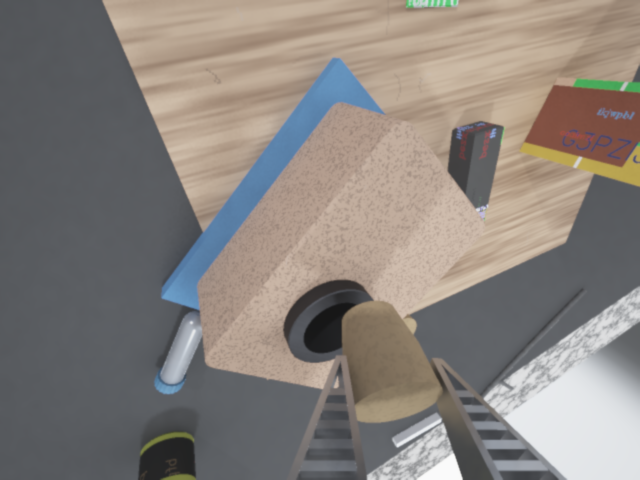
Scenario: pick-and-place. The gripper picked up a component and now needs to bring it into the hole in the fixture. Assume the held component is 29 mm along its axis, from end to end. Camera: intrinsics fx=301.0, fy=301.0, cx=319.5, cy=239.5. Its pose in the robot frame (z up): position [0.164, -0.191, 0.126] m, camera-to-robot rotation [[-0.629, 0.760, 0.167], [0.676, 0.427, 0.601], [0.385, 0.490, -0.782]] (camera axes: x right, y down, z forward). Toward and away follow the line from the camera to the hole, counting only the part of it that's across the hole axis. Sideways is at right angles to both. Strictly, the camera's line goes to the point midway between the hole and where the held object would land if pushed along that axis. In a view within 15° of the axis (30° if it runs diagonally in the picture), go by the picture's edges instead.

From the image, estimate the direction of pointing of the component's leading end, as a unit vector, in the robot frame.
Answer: [-0.27, 0.07, -0.96]
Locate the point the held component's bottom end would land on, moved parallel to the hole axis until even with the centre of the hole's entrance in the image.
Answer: (358, 303)
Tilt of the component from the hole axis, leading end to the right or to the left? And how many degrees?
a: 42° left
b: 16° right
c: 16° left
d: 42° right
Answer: b
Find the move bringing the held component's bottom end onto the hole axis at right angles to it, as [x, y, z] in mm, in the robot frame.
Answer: [13.2, -0.2, 0.0]
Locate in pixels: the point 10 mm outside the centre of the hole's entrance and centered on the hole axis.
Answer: (347, 349)
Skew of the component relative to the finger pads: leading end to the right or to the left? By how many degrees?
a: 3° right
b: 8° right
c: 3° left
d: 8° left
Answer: d
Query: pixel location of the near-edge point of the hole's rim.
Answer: (321, 311)
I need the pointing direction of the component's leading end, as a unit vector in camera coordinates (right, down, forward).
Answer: [-0.16, -0.65, 0.75]
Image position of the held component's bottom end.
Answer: (368, 317)
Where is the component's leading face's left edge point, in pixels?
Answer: (343, 327)
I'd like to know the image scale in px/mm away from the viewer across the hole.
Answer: 1.6
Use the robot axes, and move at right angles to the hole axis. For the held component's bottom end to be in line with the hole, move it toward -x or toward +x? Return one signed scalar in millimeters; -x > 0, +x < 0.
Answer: -13.2
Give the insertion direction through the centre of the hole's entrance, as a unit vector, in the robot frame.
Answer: [0.00, 0.00, -1.00]
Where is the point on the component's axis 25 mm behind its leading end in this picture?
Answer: (392, 391)
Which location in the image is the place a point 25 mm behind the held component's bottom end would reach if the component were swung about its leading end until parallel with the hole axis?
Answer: (413, 378)
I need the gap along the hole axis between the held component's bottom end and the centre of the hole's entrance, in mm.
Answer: 7.6 mm
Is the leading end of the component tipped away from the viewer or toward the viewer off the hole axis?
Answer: toward
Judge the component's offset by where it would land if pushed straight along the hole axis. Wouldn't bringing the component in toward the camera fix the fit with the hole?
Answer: No
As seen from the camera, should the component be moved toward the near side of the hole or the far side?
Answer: far
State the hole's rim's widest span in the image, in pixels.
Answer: 68 px
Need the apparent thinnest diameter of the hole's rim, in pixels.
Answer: 41 px
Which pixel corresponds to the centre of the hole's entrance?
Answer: (335, 329)
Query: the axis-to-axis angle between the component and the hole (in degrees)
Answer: 16°
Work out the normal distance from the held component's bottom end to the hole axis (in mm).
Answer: 13.2 mm
